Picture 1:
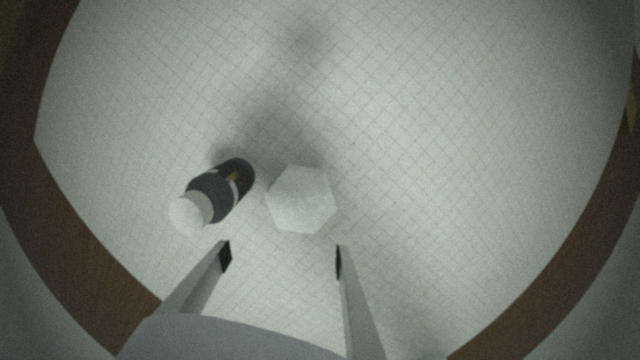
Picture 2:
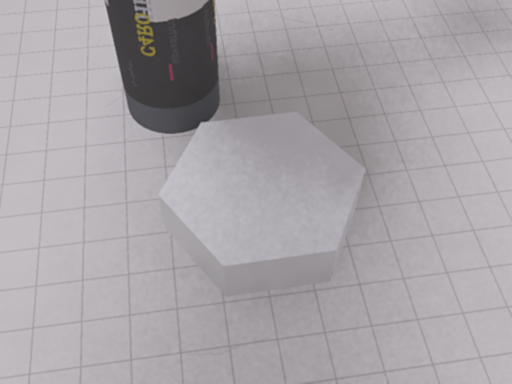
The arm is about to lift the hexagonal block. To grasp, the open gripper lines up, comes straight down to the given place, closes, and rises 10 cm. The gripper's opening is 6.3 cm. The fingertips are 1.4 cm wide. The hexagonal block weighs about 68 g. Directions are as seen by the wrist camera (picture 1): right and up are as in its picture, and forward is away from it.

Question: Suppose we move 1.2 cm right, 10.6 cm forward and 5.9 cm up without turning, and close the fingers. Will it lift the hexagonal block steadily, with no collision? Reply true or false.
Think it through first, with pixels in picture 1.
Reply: Open fingertips: [278, 163] and [340, 164]
Their height above the table: 0.5 cm
Way in: clear.
The fingers overlap it by 1.6 cm from their tips.
They only catch its edge, so the first finger pushes it aside.
Answer: false
